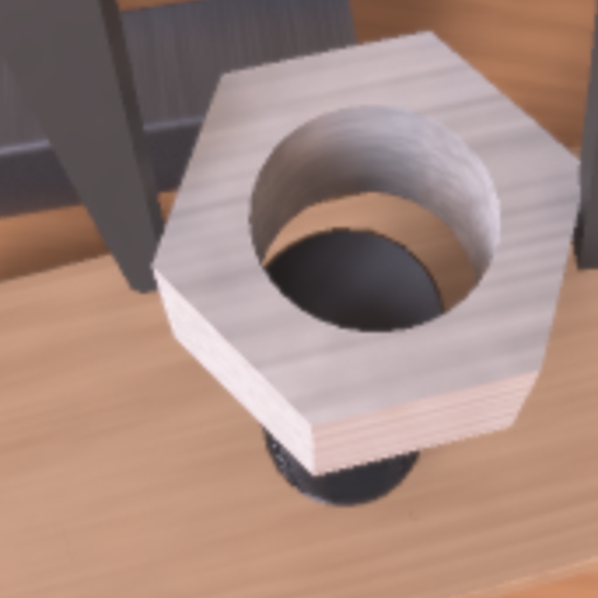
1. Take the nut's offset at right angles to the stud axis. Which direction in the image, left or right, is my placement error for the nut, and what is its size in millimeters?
Right, 2.1 mm

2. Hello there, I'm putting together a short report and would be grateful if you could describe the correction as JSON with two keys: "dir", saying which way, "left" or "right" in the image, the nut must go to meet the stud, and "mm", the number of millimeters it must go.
{"dir": "left", "mm": 2.1}

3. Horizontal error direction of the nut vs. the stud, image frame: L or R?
R

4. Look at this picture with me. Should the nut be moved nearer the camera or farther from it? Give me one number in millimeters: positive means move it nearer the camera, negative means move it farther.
+2.3 mm

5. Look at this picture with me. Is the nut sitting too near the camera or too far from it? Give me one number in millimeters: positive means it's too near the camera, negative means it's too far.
-2.3 mm

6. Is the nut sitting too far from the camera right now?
Yes
